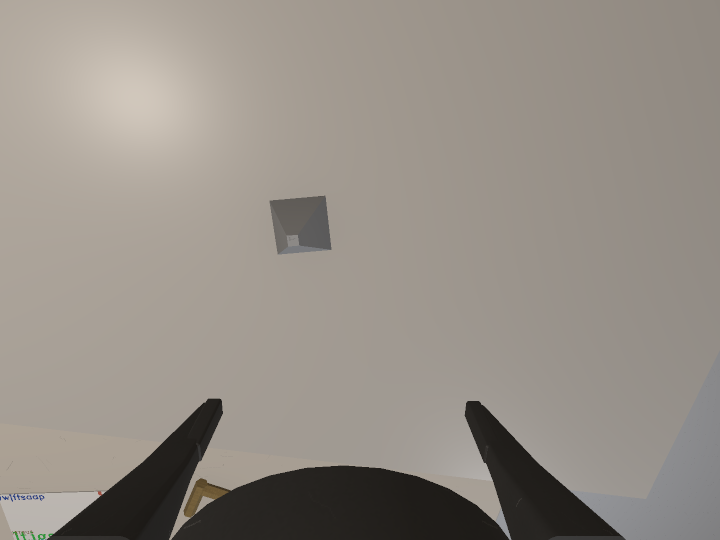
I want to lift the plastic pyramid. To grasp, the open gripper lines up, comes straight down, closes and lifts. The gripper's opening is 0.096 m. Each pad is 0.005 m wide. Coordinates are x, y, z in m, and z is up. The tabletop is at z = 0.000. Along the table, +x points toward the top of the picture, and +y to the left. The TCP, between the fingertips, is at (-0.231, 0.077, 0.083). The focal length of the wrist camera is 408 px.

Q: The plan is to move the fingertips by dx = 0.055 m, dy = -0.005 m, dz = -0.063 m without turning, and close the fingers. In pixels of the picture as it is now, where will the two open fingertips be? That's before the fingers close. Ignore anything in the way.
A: (259, 232) and (450, 236)

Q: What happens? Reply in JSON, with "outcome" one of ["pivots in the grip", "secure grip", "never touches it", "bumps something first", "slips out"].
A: {"outcome": "secure grip"}

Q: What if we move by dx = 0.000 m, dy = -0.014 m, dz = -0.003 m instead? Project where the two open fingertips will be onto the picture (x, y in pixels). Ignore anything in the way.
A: (260, 400) and (497, 402)

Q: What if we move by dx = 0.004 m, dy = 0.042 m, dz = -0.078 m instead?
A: (188, 314) and (356, 317)

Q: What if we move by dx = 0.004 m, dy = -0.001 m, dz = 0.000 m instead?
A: (223, 397) and (467, 400)

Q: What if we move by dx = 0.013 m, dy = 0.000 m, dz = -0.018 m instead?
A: (232, 353) and (456, 356)
